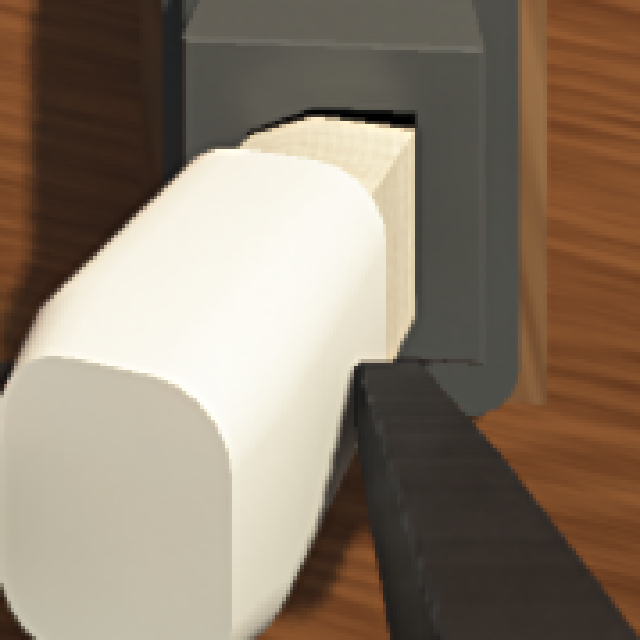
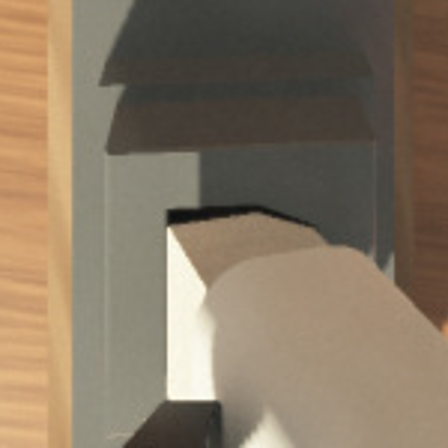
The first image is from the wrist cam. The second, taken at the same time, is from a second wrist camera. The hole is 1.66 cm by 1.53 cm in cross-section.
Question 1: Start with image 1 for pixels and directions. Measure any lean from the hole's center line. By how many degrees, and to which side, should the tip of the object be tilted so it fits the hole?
15° to the left
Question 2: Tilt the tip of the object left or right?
Left
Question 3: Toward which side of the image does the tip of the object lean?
Right
